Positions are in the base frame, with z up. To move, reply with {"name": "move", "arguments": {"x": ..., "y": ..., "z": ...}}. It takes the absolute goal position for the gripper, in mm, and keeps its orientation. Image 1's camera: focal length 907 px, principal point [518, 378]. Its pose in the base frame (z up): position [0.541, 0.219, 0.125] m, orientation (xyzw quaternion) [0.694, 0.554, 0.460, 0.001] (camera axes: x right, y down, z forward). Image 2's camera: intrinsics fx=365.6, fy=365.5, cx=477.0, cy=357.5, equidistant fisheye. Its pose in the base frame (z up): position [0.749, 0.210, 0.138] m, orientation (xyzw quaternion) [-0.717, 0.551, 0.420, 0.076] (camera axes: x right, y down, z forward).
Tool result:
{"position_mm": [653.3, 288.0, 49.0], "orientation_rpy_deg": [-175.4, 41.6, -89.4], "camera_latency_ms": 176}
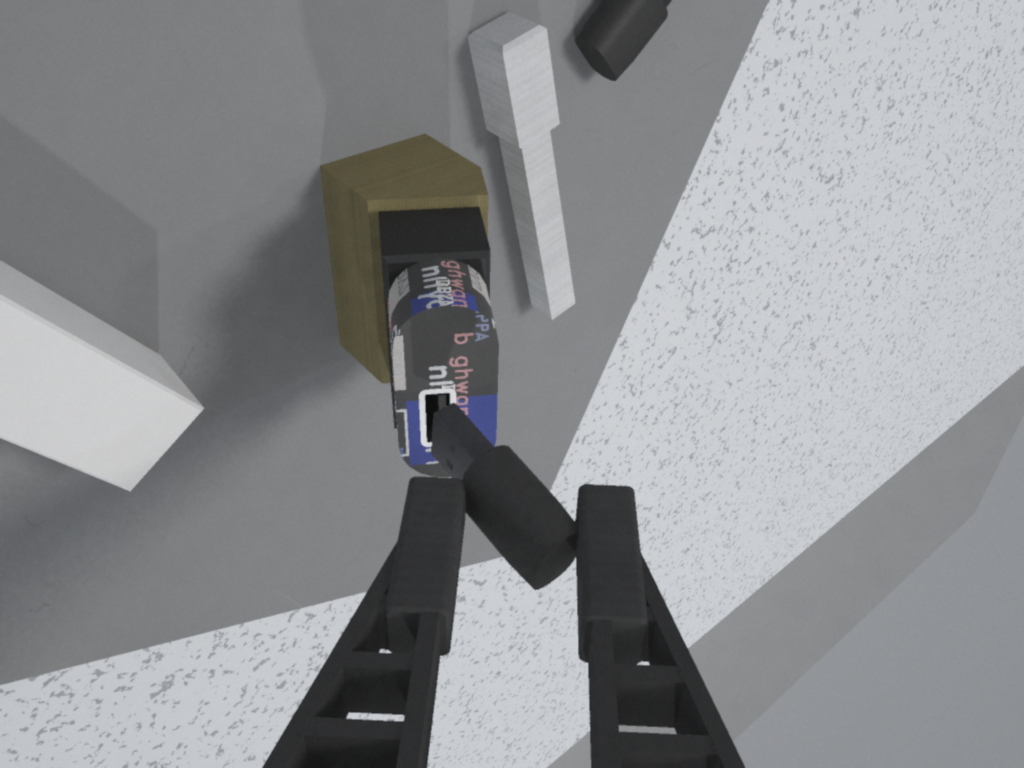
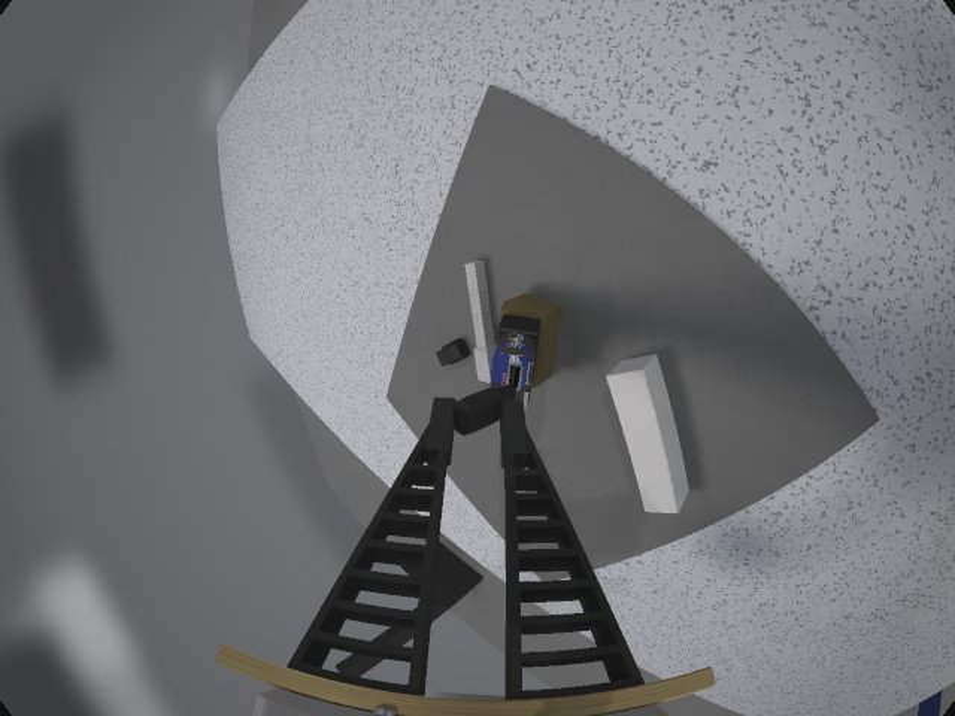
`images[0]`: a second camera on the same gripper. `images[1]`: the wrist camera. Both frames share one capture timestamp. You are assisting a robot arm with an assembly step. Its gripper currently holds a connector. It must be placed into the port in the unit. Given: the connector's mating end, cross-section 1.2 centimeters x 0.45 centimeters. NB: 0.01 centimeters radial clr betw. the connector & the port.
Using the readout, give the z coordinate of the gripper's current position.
49.0 mm

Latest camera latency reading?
176 ms

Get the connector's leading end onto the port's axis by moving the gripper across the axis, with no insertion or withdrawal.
{"name": "move", "arguments": {"x": 658.8, "y": 288.0, "z": 49.0}}
